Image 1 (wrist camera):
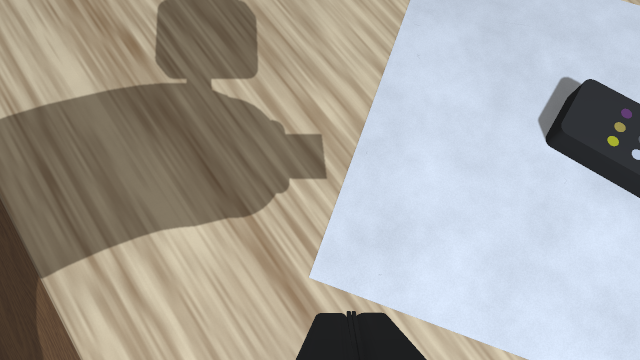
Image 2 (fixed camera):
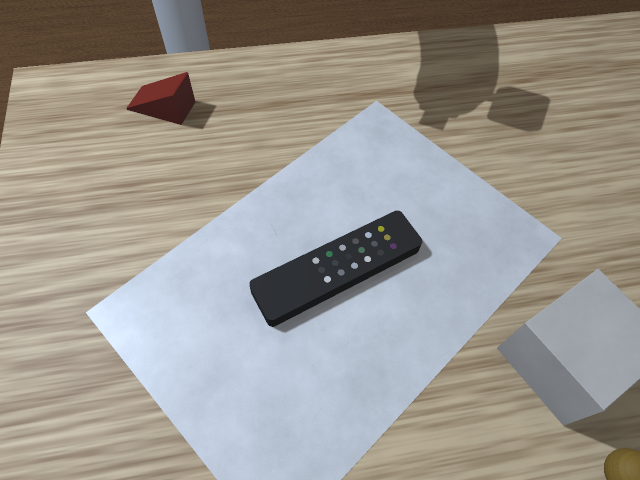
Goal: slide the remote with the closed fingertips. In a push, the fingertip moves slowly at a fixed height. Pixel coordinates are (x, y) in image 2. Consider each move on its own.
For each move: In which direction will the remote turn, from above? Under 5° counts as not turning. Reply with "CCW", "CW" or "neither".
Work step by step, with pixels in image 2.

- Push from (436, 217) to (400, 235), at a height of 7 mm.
Center of mass: (337, 265)
The line of the push goes through the center of mass.
That leaves almost no lever to turn it.
Answer: neither

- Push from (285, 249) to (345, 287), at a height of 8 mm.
Center of mass: (337, 265)
Looking along the push, its line passes 16 mm right of the center of mass.
Pushing on the right turns it counterclockwise.
Answer: CCW

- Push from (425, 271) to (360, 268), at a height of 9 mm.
Center of mass: (337, 265)
Looking along the push, its line passes 1 mm left of the center of mass.
The fingertip meets that side 58° from head-on, so it slides along it, and the force ends up right of the center of mass.
That turns it counterclockwise.
Answer: CCW

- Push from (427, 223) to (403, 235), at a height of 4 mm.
Center of mass: (337, 265)
The line of the push goes through the center of mass.
That leaves almost no lever to turn it.
Answer: neither
